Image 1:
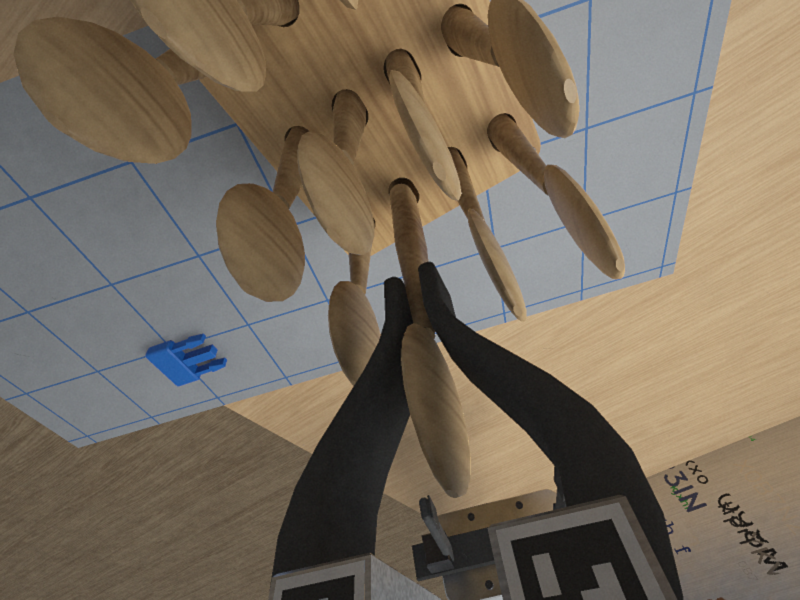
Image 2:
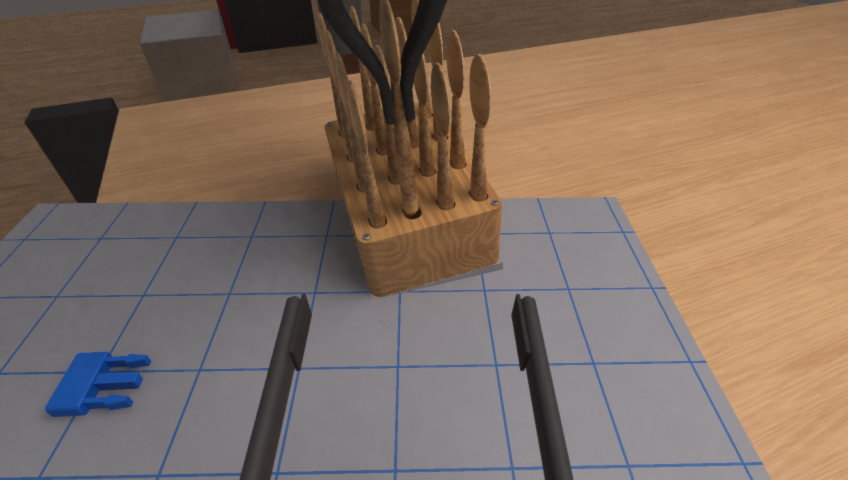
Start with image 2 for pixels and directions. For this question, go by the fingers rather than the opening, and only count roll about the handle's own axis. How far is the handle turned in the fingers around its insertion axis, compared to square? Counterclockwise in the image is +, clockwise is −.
5.9°

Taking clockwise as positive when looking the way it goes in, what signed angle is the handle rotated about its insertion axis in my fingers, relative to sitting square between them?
-5.9°
